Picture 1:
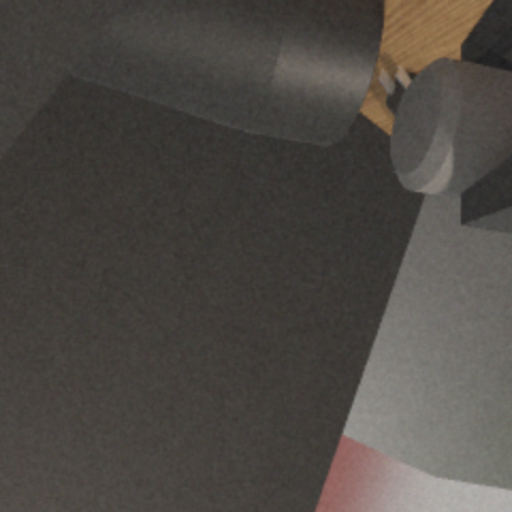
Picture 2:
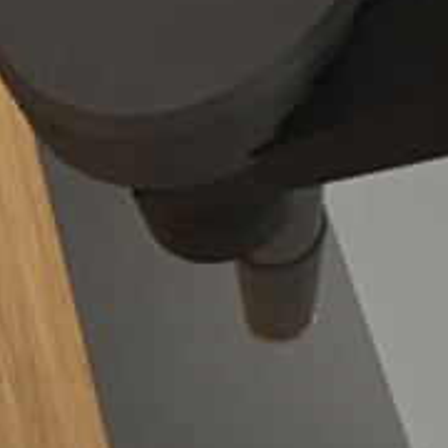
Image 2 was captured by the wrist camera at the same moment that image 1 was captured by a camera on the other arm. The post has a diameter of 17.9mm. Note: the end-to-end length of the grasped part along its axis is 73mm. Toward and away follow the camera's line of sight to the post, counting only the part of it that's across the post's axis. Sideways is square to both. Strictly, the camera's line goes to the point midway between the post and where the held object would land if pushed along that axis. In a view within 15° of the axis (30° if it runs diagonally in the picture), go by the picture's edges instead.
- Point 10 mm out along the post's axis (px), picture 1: (353, 112)
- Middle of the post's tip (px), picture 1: (414, 124)
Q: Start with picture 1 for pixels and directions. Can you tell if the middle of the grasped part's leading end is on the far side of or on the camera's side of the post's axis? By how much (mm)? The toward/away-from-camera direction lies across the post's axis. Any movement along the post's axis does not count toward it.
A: Far side, 13.6 mm
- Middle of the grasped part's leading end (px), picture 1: (344, 54)
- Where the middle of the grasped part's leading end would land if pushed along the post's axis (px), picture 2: (221, 204)
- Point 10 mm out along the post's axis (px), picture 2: (275, 100)
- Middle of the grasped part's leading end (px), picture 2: (218, 189)
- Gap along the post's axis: 7.8 mm
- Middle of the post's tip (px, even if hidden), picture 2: (275, 126)
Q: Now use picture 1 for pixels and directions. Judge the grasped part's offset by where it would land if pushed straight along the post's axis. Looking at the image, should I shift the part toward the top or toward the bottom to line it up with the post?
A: Shift it toward the bottom of the image.
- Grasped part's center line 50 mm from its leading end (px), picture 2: (189, 42)
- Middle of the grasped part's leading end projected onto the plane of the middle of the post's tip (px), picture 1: (388, 64)
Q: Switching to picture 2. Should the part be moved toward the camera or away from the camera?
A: away from the camera
